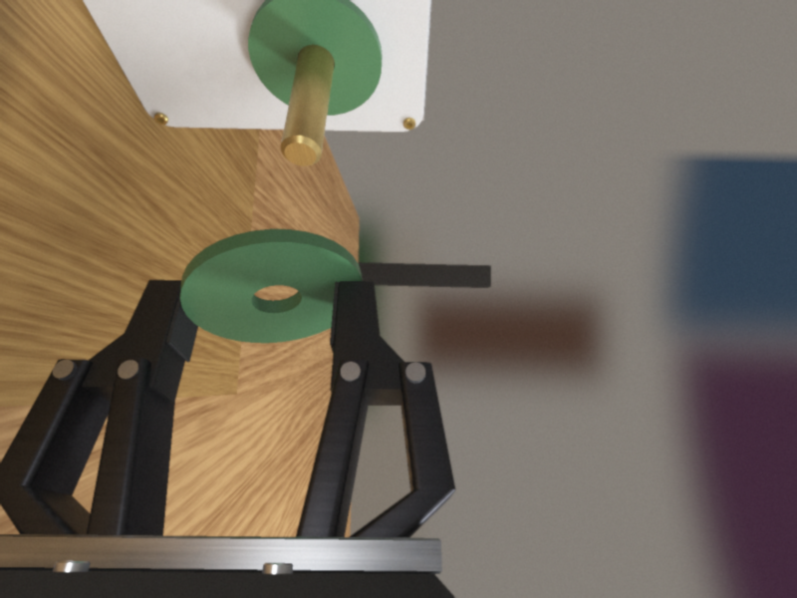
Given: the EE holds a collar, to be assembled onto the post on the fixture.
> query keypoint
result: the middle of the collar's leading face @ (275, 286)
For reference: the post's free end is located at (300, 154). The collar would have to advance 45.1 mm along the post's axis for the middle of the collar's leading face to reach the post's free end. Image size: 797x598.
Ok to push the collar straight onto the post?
No. Swing the collar's back end 11.6° left and 8.4° away from the camera, pivoting on its leading end. Shift the collar 0.6 mm right and 4.4 mm toward the camera. Then push it straight on.
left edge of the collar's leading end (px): (181, 286)
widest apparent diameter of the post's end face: 32 px
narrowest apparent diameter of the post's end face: 22 px
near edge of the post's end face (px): (302, 143)
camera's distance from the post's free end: 15.5 cm
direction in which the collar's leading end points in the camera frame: [-0.21, -0.82, 0.53]
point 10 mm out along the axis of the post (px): (296, 179)
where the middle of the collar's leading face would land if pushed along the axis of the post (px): (296, 163)
